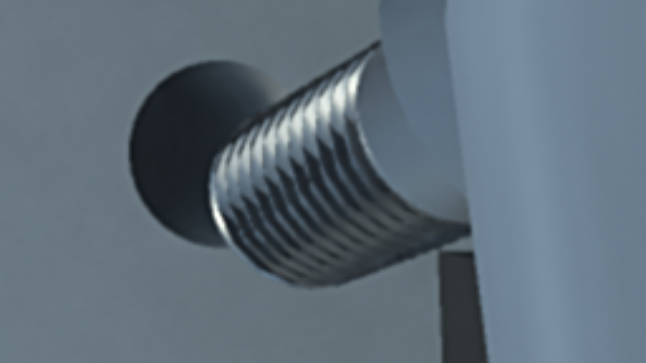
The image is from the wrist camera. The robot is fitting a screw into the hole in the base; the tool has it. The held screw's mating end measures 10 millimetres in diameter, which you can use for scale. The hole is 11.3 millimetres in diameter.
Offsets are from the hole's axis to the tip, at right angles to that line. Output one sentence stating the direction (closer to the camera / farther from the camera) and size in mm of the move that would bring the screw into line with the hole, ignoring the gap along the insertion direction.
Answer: Move it 1.2 mm farther from the camera.
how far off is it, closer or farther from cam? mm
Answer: closer, 1.2 mm
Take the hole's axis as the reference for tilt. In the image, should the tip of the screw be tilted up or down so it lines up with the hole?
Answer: up
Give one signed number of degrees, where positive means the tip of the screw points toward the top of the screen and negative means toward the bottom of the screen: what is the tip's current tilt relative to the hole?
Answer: -16
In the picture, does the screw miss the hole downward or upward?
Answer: It misses downward in the picture.
